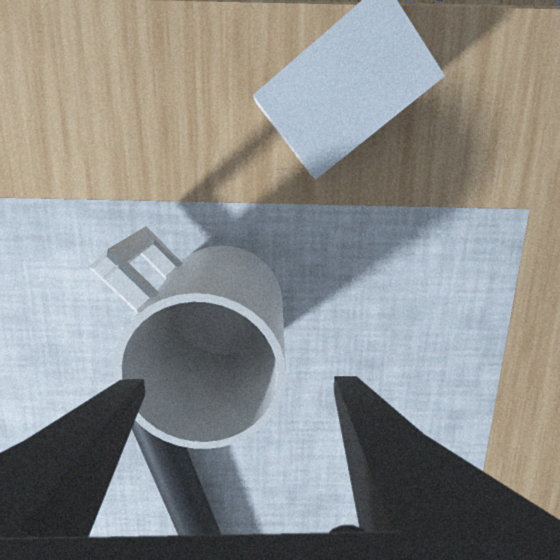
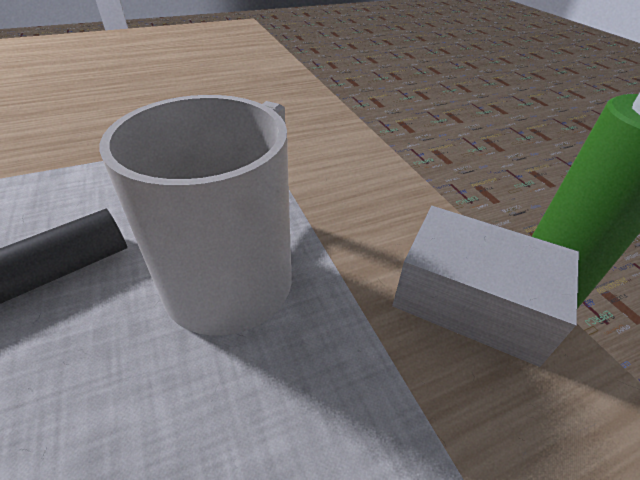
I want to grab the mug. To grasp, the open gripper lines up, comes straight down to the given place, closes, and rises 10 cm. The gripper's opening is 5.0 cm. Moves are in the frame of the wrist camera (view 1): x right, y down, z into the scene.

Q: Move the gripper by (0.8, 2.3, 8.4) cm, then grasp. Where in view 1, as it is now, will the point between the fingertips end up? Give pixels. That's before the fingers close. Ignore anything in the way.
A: (273, 391)

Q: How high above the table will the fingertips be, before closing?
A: 8.2 cm

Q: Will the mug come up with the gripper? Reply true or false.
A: true
